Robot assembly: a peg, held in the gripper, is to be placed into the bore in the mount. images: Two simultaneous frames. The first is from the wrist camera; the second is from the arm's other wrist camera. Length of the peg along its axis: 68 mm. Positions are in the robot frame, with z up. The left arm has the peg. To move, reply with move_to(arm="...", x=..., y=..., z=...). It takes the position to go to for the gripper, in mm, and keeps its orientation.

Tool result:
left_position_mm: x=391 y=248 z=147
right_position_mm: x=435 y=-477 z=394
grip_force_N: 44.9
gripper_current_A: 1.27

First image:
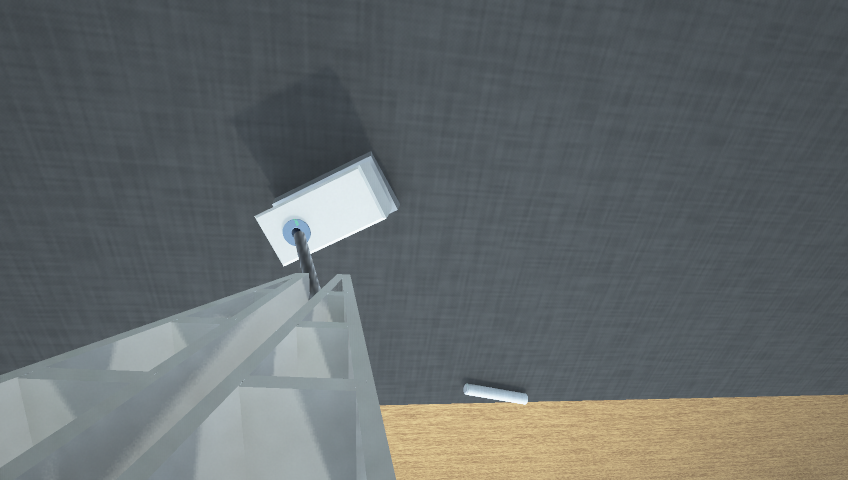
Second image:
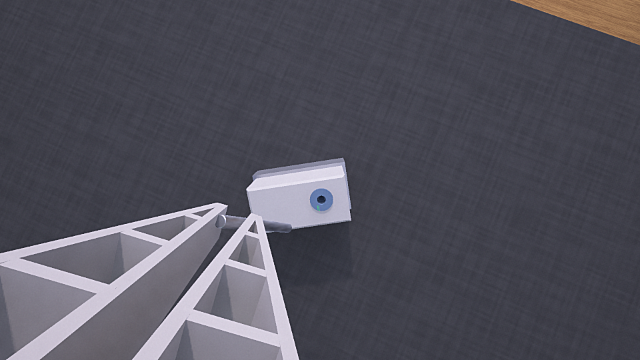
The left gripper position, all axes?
x=391 y=248 z=147
